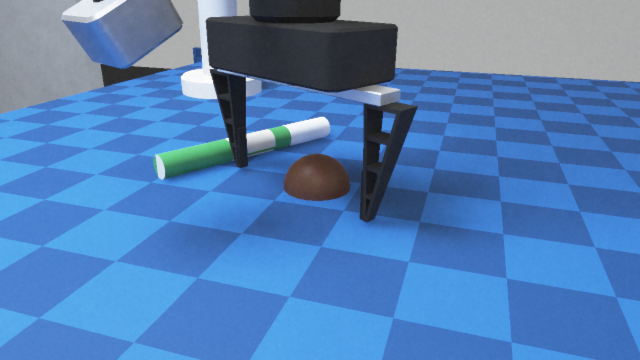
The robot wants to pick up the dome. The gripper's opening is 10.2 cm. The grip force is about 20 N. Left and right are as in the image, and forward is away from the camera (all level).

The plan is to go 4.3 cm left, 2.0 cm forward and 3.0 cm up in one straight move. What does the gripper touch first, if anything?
The marker
